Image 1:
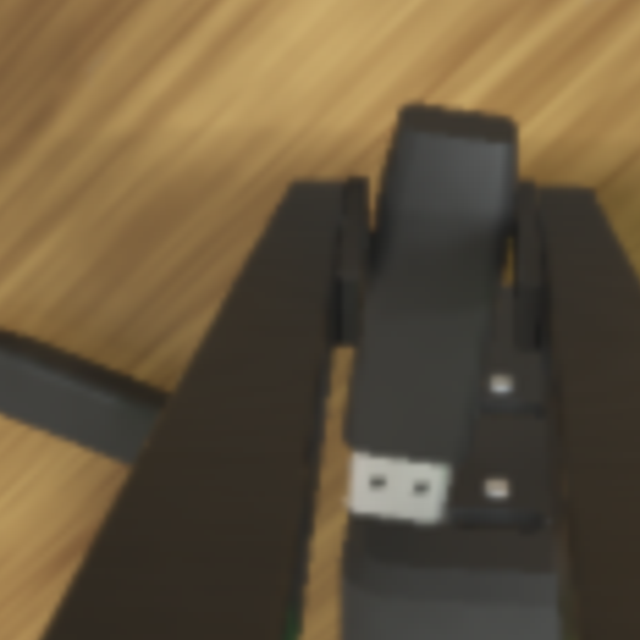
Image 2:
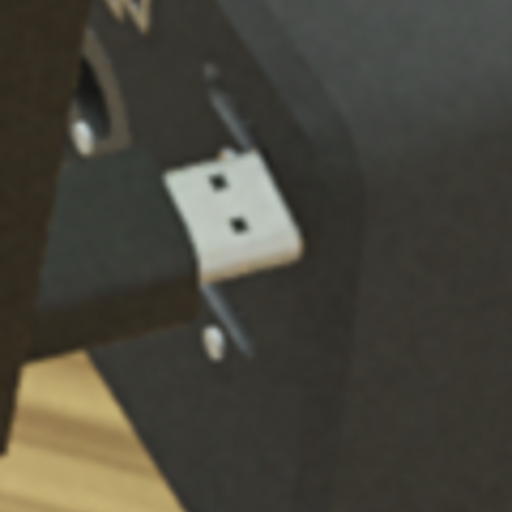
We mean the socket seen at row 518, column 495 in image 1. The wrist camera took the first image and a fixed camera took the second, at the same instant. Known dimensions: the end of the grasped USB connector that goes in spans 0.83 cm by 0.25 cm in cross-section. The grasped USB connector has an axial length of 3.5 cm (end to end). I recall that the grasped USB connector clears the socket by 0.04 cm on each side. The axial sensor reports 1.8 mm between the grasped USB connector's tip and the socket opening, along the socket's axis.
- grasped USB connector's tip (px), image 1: (393, 510)
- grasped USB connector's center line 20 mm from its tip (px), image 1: (429, 300)
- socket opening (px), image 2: (237, 120)
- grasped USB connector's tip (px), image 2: (278, 204)
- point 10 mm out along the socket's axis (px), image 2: (96, 169)
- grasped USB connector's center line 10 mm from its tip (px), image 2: (127, 243)
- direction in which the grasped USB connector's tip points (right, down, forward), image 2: [0.96, -0.21, 0.19]
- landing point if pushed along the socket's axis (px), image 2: (304, 195)
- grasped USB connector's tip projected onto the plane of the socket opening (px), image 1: (393, 528)
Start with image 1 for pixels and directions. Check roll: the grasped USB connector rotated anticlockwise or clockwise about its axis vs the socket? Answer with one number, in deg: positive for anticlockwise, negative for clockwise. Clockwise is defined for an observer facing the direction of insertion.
2.2
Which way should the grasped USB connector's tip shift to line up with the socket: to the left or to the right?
right
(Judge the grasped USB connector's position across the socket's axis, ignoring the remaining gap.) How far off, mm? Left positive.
8.6 mm
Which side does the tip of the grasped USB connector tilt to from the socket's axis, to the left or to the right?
left
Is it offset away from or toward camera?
Toward
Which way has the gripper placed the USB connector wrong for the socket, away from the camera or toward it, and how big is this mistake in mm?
Toward the camera, 1.8 mm.
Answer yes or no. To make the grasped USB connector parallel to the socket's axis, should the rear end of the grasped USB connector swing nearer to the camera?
yes
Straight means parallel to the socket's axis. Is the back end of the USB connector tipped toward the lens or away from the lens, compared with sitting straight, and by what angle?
Away from the lens, 1.5°
